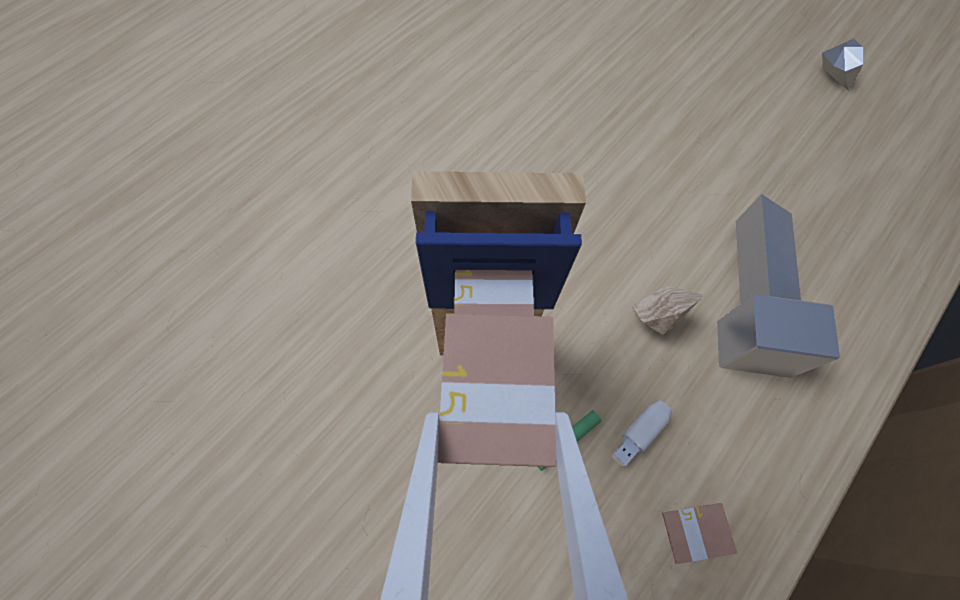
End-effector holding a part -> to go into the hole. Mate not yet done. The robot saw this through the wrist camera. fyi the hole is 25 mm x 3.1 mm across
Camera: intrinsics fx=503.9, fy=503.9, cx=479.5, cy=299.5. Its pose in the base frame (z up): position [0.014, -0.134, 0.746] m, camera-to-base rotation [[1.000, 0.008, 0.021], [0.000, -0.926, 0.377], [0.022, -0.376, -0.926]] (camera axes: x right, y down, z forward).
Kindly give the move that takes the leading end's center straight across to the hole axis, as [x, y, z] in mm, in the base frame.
[0.7, 0.0, -28.5]
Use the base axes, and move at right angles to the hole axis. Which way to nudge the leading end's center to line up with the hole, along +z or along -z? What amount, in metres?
-z, 0.029 m
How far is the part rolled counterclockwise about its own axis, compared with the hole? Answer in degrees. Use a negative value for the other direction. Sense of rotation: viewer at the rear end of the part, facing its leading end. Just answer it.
1
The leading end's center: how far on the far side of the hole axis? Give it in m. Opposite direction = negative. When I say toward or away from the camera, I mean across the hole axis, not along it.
-0.029
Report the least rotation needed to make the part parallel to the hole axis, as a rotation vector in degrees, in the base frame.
[-1, 0, 2]
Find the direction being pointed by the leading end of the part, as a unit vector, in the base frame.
[0.03, 1.00, 0.02]
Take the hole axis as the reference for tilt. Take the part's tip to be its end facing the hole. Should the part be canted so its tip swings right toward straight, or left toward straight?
Left
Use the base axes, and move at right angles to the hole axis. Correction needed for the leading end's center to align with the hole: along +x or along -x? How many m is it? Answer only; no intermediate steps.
+x, 0.001 m
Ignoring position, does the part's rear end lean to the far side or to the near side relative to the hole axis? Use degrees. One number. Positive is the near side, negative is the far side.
-1
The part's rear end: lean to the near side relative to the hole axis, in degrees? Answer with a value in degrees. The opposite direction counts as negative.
-1
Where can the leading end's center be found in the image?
x=499, y=316
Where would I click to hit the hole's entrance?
x=494, y=261
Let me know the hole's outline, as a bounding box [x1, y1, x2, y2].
[452, 258, 537, 264]
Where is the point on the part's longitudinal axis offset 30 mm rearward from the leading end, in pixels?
x=496, y=454
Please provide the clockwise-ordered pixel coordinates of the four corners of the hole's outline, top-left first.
x=452, y=258, x=537, y=259, x=535, y=264, x=453, y=263
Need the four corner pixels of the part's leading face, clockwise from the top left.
x=446, y=313, x=553, y=316, x=551, y=319, x=446, y=316
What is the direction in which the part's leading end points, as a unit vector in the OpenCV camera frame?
[0.03, -0.93, 0.36]
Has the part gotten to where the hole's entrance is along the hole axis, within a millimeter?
No
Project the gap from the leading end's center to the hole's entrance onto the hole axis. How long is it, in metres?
0.028 m
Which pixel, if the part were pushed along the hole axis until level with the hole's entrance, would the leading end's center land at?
x=497, y=209
